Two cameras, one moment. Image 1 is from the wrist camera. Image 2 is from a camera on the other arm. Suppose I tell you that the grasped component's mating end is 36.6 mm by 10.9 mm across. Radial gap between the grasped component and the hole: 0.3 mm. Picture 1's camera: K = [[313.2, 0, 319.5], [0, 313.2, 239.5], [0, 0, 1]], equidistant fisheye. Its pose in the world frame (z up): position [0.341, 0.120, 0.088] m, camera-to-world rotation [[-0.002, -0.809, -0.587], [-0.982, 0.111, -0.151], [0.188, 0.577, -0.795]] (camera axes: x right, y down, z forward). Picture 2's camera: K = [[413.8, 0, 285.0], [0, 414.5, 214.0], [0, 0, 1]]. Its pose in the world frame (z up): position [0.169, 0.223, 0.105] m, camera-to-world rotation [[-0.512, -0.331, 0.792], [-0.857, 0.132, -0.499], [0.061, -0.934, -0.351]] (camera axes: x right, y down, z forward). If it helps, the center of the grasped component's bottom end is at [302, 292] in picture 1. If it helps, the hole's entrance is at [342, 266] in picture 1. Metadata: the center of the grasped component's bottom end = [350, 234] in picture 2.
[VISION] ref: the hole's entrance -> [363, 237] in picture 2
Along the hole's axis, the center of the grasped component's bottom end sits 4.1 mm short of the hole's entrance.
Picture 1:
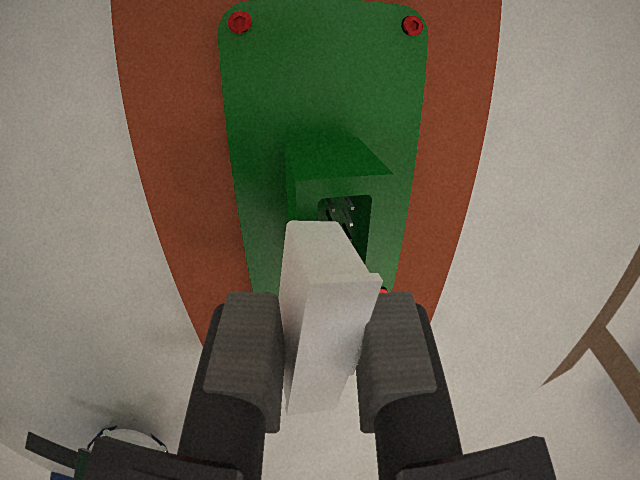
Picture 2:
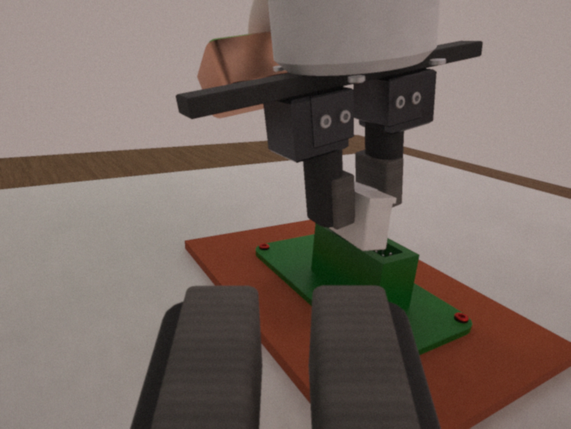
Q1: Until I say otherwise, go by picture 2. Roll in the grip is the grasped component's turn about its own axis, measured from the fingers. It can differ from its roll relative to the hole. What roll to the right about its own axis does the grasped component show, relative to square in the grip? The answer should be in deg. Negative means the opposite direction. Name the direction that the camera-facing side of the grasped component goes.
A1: -9
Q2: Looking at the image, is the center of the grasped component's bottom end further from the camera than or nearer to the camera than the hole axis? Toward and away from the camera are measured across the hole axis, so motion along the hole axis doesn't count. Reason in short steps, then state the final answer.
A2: Picture 2: leading end at [350, 234], hole at [363, 237]
Picture 1: leading end at [302, 292], hole at [342, 266]
Let g be the gap along the axis, d the offset away from picture 2's camera, and s the offset to the right in picture 2
s ≈ -5.7 mm
In picture 2 it looks 0.3 mm out along the axis: 0.92 g + 0.38 d + 0.01 s = 0.3
In picture 1 it looks -10.5 mm across the axis (right is positive): 0.87 d + 0.49 s = -10.5
Solving: g = 4.0 mm, d = -8.9 mm
=> nearer
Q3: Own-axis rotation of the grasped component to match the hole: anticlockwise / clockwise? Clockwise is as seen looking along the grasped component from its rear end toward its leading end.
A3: anticlockwise
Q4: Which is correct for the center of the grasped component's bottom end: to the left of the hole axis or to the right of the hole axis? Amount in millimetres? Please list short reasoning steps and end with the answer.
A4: Leading end at [350, 234], hole at [363, 237]
Gap along the axis ≈ 4.1 mm
Pushed straight in, it lands at [349, 243]
Its miss has a component of 13.3 px to the left
Scale that way ≈ 2.36 px/mm
Offset = 13.3 / 2.36 = 5.6 mm
=> 5.6 mm left
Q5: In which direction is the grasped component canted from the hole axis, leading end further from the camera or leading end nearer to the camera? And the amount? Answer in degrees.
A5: 5 degrees nearer
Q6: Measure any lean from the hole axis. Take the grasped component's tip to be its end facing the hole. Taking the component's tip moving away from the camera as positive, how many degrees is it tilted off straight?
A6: -5°
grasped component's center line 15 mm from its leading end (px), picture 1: [318, 341]
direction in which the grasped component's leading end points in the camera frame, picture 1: [-0.25, -0.51, 0.82]
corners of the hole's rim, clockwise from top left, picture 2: [328, 224], [347, 221], [404, 252], [383, 257]
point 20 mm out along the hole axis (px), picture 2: [369, 194]
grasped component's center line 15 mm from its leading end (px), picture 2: [355, 200]
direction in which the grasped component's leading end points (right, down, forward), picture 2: [-0.08, 0.96, 0.27]
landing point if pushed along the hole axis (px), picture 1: [299, 280]
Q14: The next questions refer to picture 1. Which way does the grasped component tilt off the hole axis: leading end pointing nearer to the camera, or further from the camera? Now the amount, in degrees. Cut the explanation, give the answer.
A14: 3 degrees further
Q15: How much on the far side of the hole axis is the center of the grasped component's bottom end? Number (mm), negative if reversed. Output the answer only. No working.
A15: +0.5
